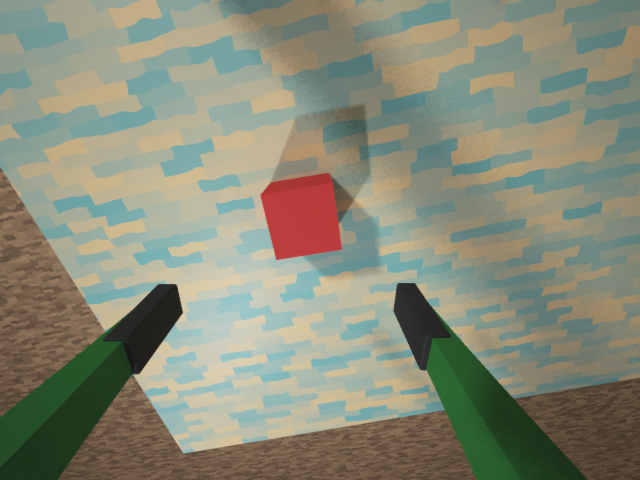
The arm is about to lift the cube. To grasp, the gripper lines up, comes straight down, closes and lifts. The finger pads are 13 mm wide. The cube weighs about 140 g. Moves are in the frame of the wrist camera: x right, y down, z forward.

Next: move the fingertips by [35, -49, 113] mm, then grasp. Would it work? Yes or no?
No

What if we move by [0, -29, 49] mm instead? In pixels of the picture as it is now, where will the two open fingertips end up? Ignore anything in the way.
[221, 234] and [373, 234]

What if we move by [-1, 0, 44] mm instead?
[216, 282] and [372, 282]

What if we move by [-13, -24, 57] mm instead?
[205, 242] and [351, 242]

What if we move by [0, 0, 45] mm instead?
[219, 282] and [374, 281]
